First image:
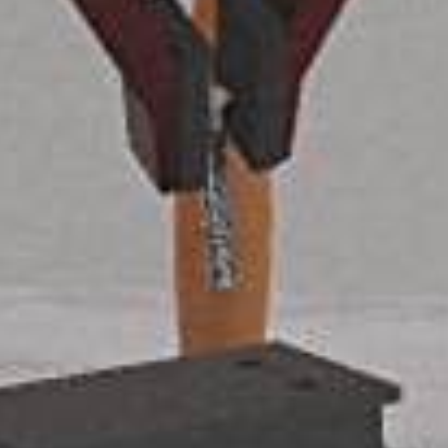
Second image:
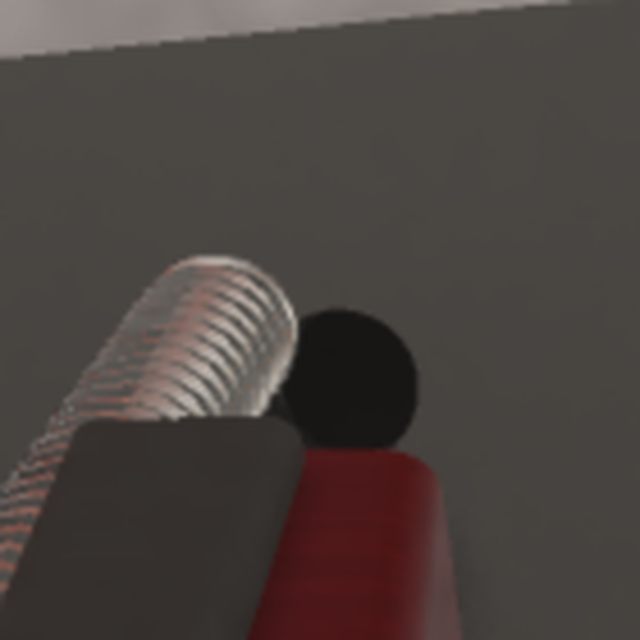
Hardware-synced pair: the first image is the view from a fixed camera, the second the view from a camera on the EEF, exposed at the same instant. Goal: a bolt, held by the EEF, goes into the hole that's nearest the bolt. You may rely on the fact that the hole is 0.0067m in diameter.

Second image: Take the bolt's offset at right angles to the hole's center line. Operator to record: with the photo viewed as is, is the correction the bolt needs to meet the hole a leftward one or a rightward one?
Rightward
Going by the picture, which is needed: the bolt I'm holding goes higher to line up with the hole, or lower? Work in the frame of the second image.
lower
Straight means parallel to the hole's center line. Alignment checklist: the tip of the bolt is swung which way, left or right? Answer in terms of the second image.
right
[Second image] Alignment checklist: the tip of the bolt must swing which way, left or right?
left
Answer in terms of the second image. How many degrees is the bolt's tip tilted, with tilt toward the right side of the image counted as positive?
9°
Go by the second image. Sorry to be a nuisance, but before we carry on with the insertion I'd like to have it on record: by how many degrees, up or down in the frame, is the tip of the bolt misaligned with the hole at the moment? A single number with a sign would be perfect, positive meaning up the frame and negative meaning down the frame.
+20°
